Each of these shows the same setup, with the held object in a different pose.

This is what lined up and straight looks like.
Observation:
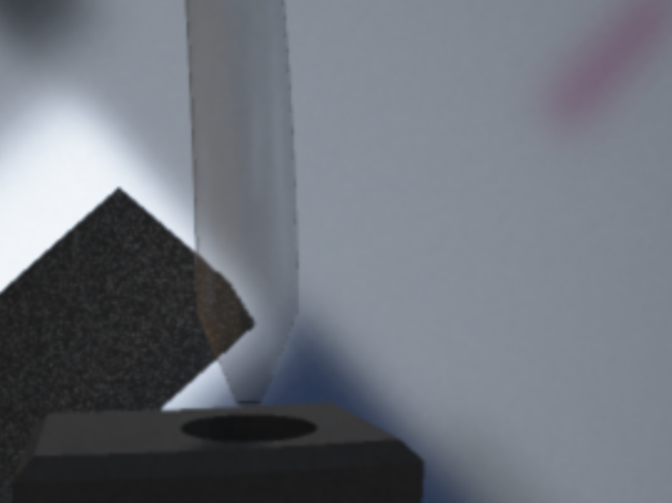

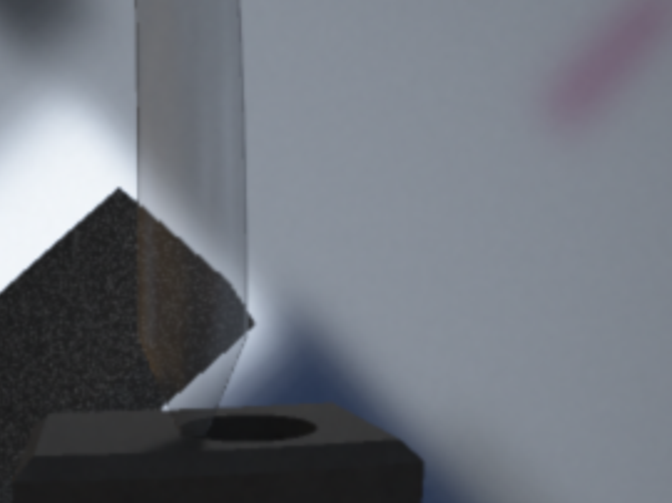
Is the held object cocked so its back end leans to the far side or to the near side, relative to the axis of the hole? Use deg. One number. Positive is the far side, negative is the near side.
0
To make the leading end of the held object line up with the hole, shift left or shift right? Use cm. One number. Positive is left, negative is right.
-0.54
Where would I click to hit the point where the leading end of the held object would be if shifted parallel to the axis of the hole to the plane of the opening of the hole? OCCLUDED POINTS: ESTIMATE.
(192, 437)
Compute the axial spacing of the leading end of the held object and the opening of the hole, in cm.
0.04

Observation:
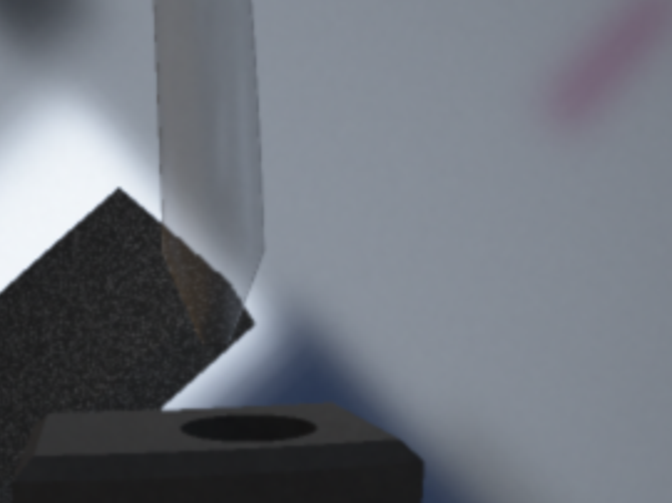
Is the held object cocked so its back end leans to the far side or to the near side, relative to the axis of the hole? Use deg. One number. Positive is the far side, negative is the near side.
0
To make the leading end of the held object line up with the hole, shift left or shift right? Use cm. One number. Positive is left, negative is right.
-0.32
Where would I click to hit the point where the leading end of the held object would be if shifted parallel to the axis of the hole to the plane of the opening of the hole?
(216, 427)
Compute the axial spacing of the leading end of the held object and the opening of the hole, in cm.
0.82
